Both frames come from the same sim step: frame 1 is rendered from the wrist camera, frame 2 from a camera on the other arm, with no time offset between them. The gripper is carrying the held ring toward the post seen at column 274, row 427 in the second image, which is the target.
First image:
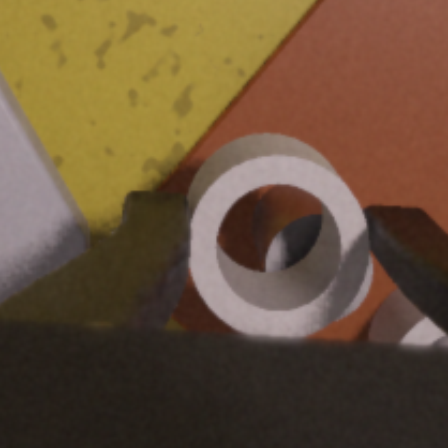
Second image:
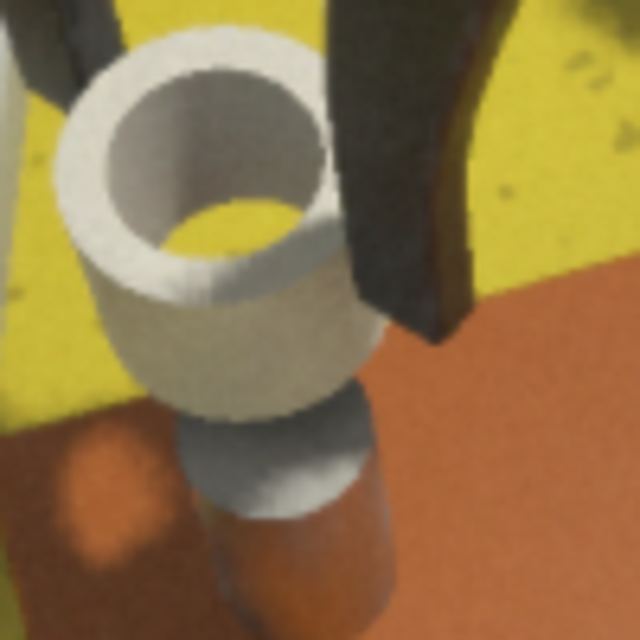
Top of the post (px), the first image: (319, 268)
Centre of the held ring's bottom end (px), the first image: (266, 215)
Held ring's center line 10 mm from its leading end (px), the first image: (273, 233)
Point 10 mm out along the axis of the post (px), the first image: (329, 289)
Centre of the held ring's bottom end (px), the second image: (247, 289)
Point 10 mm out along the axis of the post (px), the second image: (257, 361)
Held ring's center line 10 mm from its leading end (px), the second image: (229, 218)
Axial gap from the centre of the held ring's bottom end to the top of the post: 2 mm
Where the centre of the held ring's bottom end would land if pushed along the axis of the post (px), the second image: (250, 303)
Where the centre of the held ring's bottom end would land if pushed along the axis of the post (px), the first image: (265, 211)

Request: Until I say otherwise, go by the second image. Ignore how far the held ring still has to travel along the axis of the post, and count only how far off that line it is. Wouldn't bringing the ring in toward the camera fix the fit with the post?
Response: Yes

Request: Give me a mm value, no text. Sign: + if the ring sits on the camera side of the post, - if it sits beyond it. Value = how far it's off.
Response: -10

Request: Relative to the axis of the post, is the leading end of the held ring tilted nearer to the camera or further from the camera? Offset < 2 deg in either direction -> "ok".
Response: ok

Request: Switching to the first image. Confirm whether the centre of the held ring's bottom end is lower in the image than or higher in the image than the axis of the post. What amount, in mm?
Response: 7 mm higher
